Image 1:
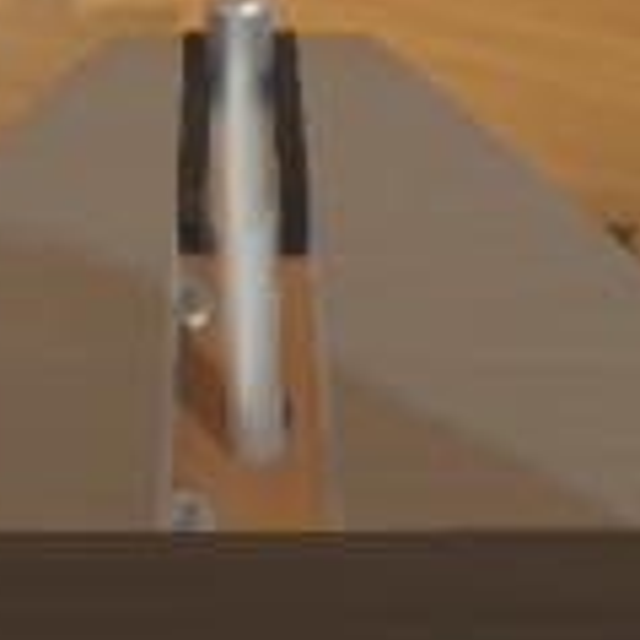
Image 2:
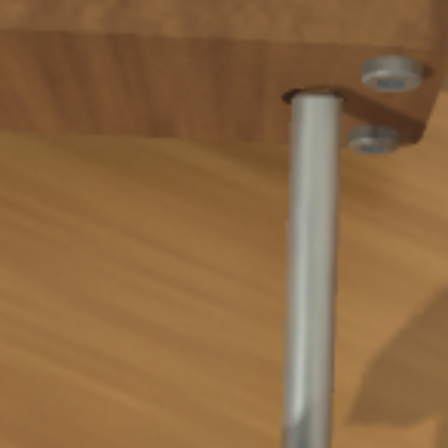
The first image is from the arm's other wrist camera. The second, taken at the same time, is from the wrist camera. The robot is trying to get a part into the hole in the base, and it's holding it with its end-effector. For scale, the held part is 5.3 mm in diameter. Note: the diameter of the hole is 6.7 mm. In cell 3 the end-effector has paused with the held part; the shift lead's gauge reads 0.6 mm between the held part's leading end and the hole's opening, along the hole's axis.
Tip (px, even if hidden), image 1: (254, 443)
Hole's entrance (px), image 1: (257, 412)
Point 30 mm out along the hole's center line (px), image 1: (256, 260)
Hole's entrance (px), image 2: (312, 98)
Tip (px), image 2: (317, 93)
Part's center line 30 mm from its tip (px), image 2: (308, 384)
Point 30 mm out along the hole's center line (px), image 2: (300, 381)
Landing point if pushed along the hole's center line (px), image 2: (317, 88)
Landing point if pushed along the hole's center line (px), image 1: (254, 445)

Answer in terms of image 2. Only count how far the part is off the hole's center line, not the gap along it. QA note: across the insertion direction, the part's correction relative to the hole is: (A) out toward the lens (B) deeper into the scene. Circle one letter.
B

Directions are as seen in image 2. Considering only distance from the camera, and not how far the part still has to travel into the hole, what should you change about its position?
Move it farther from the camera

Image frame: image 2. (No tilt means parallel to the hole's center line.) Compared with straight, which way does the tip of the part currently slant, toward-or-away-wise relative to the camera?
Toward the camera
